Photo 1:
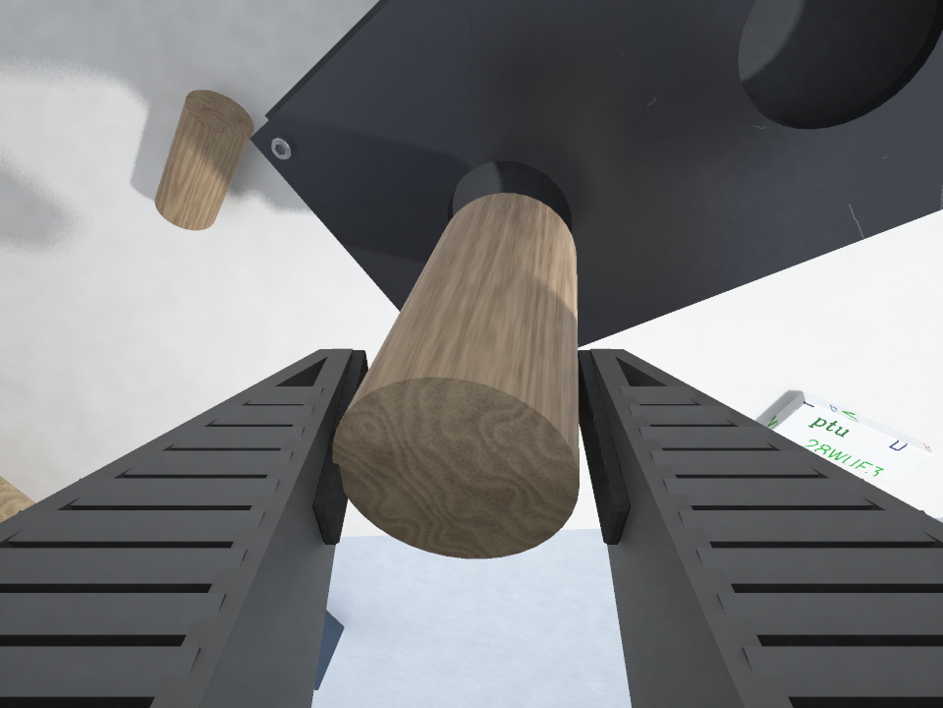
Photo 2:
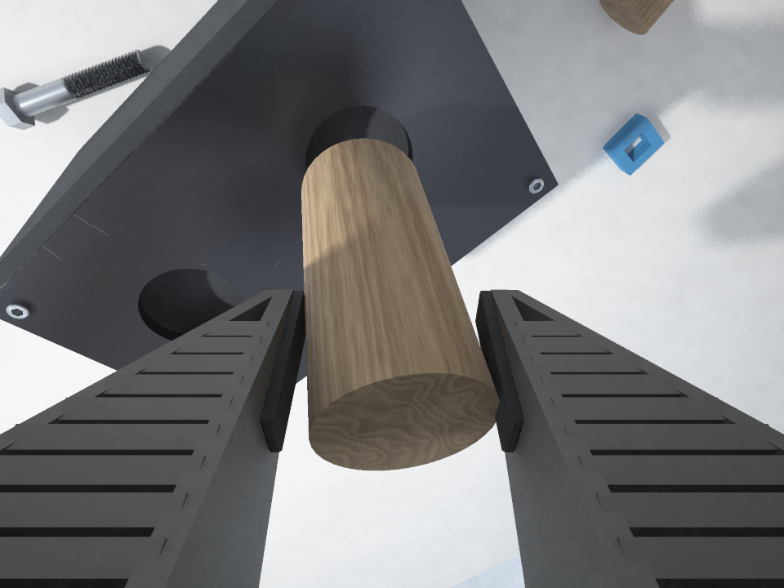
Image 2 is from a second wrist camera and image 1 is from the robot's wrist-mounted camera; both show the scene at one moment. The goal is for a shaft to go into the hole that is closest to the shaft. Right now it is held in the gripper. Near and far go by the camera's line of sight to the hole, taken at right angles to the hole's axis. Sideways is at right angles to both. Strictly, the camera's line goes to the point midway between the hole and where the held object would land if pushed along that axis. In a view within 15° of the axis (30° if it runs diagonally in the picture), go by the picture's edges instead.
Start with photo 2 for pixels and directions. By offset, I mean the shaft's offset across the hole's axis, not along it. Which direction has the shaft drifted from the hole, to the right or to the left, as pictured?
It has drifted to the left.
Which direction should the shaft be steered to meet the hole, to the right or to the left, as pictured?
It should be steered to the right.
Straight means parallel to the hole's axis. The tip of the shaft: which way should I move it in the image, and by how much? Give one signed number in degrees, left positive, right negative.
8°
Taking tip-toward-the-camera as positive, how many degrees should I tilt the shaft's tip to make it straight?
-5 degrees
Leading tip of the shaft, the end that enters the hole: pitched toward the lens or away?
Toward the lens
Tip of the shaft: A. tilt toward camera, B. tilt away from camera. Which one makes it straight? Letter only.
B
